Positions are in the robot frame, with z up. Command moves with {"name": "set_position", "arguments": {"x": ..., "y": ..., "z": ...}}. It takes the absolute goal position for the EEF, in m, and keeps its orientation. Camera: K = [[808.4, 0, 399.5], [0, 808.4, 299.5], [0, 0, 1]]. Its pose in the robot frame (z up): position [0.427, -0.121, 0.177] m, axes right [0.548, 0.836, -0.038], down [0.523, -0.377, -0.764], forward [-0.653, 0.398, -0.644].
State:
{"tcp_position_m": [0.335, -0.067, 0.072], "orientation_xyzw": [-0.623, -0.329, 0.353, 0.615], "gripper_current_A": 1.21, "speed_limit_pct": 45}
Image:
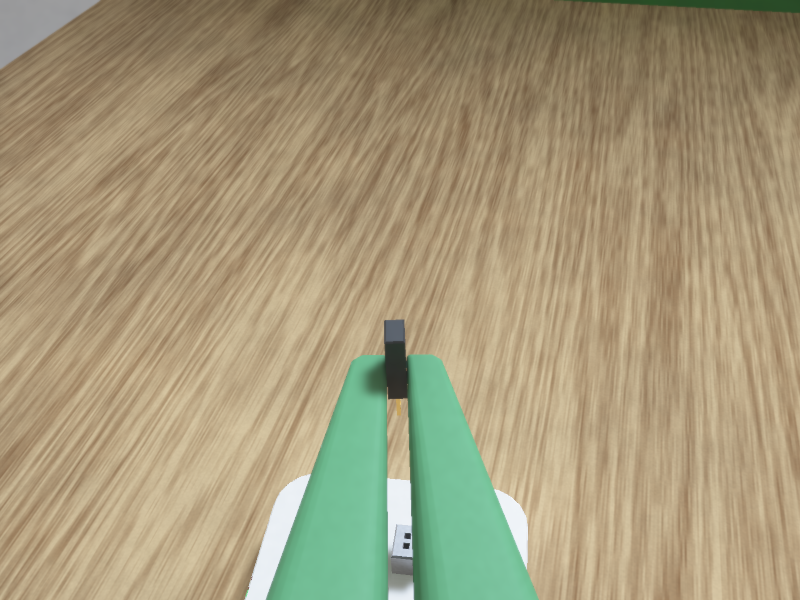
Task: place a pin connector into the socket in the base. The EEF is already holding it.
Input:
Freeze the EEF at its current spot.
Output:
{"name": "set_position", "arguments": {"x": 0.335, "y": -0.067, "z": 0.072}}
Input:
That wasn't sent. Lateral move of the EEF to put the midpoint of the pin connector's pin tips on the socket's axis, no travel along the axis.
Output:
{"name": "set_position", "arguments": {"x": 0.335, "y": -0.067, "z": 0.072}}
